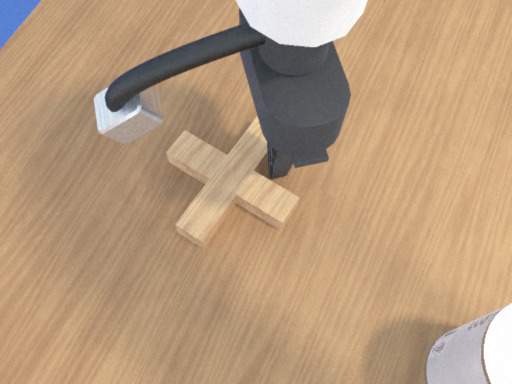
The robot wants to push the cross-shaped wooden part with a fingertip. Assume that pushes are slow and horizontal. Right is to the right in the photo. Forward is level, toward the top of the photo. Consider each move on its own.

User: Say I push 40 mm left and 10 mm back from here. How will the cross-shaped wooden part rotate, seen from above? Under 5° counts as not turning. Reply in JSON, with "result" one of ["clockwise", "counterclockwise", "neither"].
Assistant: {"result": "neither"}

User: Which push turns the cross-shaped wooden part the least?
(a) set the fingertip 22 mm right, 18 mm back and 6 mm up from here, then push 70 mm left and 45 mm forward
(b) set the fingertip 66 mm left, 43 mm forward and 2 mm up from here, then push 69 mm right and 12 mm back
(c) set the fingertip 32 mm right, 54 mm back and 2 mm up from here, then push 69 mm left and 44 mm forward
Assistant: (c)

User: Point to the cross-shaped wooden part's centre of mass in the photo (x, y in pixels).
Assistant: (232, 179)

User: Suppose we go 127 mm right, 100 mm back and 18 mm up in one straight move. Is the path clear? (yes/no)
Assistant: yes

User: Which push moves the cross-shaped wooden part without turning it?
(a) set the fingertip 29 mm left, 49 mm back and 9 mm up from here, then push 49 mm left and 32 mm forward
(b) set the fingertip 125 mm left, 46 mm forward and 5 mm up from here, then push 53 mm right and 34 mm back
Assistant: (b)

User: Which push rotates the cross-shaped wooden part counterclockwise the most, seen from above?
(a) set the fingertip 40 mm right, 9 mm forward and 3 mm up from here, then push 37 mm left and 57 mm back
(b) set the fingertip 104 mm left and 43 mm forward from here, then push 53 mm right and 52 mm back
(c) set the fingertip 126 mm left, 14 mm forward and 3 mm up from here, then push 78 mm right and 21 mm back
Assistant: (b)

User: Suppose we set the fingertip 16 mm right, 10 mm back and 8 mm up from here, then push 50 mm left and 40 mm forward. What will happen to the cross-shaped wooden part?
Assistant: It slides, and turns counterclockwise by about 30° (seen from above).

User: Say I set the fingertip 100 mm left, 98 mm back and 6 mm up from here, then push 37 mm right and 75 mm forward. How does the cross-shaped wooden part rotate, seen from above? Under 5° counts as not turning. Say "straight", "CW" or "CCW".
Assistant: CW

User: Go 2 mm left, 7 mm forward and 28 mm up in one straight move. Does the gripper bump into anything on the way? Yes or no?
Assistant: No

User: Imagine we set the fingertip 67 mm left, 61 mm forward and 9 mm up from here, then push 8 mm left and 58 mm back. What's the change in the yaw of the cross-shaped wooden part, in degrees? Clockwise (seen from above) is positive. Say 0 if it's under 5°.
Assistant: -26

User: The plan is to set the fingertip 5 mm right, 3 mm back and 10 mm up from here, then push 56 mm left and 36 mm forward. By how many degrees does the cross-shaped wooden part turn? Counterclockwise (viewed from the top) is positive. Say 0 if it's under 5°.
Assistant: 44

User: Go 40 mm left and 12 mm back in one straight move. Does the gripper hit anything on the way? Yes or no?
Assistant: Yes
